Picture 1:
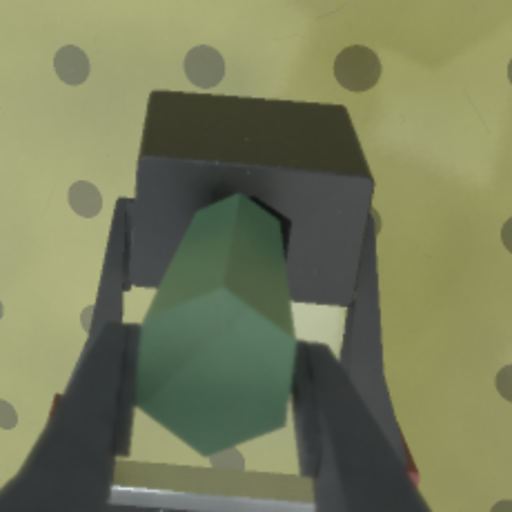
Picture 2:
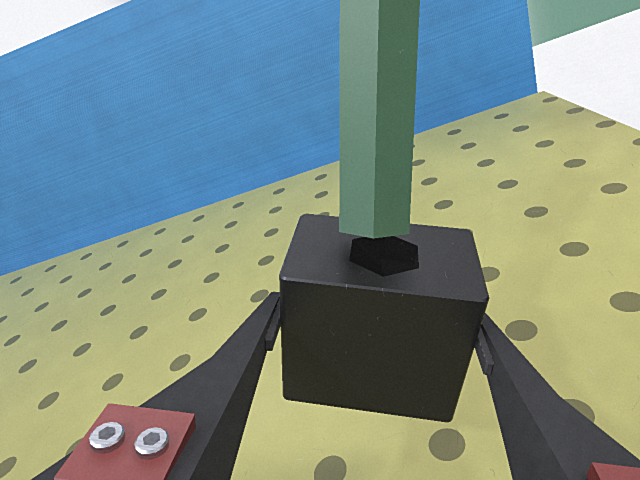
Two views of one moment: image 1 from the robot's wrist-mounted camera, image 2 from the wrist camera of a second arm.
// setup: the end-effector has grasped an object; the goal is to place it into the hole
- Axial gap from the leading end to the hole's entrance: 7 mm
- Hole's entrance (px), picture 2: (384, 253)
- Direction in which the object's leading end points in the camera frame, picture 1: [0.16, -0.11, 0.98]
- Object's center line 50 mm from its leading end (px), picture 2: (378, 54)
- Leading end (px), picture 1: (234, 239)
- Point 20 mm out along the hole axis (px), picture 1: (250, 275)
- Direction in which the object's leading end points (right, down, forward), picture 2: [0.01, 0.96, 0.27]
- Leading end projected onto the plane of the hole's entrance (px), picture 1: (234, 227)
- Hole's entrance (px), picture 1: (248, 238)

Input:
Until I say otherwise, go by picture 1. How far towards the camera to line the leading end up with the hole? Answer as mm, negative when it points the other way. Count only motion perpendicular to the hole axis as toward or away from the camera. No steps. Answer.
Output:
-3

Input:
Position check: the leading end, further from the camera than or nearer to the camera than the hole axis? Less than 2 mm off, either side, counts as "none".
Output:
Nearer
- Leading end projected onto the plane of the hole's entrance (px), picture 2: (372, 246)
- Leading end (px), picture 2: (374, 228)
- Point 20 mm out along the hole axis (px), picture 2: (391, 196)

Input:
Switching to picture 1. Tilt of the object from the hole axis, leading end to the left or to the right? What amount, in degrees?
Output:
Right, 1.6°

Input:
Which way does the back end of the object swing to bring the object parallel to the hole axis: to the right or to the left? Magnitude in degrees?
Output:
Right, 1.6°

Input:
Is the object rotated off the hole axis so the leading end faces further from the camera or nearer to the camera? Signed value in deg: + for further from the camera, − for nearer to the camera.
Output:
17.8
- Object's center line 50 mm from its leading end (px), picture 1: (228, 277)
